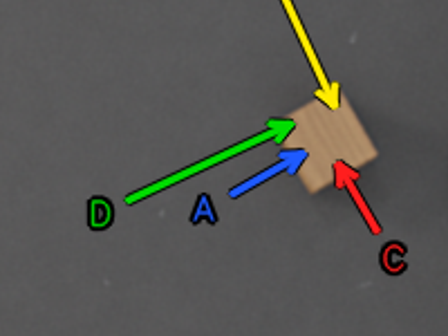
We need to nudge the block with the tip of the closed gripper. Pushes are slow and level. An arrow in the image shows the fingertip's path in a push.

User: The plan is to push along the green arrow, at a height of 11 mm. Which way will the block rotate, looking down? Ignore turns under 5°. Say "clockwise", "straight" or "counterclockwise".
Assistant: clockwise
